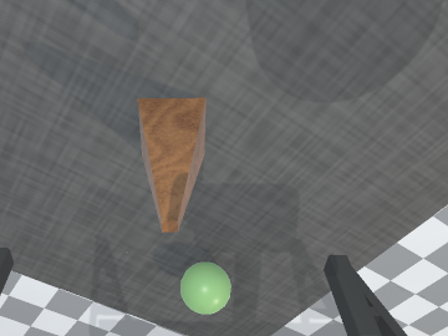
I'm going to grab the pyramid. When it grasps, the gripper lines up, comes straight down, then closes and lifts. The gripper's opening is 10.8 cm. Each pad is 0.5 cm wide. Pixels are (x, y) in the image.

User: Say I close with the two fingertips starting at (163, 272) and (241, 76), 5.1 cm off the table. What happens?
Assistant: It slips out as the fingers close.
